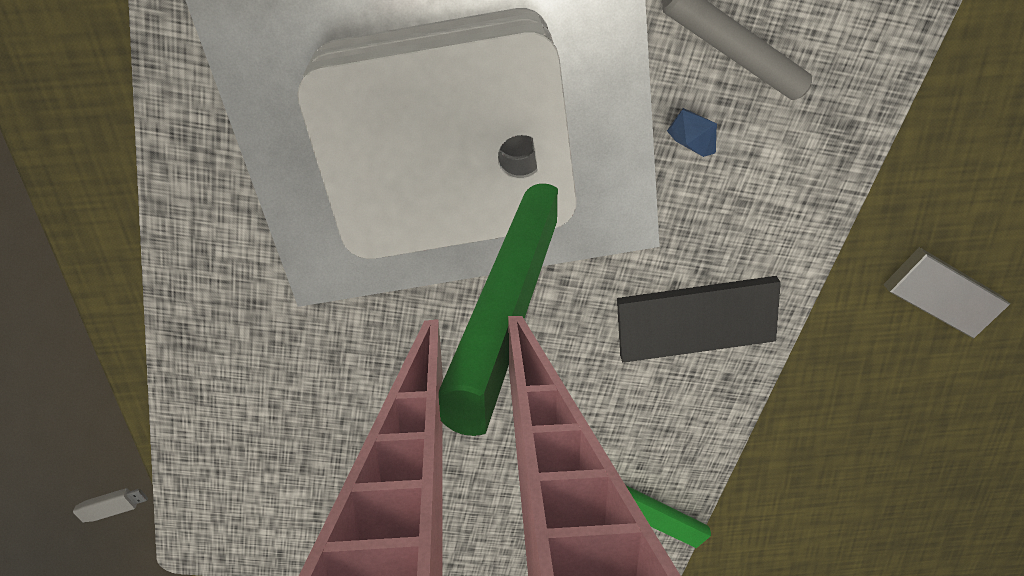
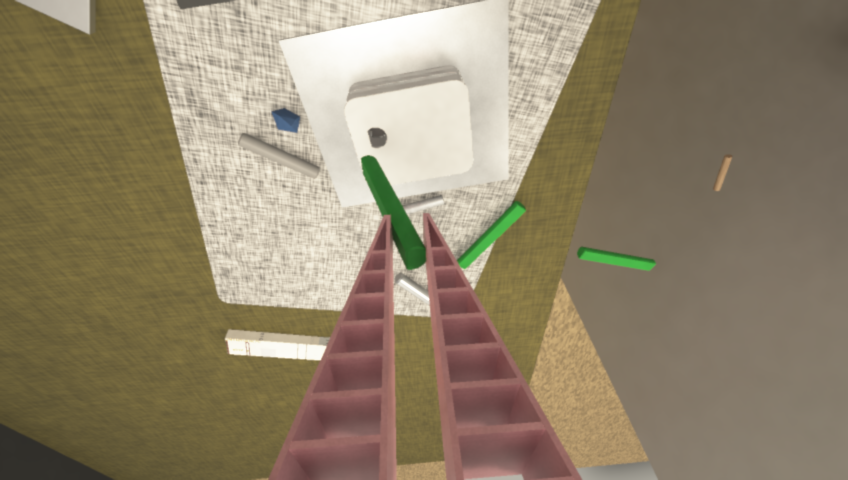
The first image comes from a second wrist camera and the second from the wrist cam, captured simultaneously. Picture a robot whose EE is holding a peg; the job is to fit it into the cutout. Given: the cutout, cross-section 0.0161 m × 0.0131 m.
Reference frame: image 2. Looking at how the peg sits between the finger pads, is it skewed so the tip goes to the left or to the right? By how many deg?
16 degrees left
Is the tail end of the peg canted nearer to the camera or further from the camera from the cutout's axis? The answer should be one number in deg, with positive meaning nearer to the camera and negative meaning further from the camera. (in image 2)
4
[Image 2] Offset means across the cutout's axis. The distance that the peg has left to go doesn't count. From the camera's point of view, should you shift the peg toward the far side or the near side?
The near side
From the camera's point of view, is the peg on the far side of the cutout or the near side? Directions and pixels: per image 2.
The far side
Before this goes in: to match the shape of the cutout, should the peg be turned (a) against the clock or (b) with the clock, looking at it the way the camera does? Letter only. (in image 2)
a
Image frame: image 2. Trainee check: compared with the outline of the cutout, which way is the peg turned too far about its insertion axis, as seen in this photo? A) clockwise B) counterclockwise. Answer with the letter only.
A
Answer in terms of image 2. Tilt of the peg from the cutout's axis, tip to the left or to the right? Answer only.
left
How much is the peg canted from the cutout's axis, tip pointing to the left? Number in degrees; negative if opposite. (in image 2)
15
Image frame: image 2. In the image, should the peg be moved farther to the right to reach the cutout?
Yes
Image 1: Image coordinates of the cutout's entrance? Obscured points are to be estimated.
[521, 157]
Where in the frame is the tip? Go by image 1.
[545, 203]
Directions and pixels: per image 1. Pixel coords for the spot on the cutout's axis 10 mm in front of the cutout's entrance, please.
[523, 169]
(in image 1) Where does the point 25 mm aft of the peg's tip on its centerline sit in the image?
[529, 243]
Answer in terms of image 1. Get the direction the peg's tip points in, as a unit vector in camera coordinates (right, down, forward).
[0.21, -0.55, 0.81]
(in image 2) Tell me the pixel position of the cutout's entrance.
[376, 137]
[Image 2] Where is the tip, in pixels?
[367, 164]
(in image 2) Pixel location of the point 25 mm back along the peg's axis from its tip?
[376, 183]
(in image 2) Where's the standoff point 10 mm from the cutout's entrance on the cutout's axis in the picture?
[375, 144]
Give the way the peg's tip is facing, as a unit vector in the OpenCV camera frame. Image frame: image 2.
[-0.34, -0.60, 0.72]
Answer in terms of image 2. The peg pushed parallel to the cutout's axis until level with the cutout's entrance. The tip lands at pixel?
[369, 139]
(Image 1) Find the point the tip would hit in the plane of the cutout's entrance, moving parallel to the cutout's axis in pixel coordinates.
[534, 155]
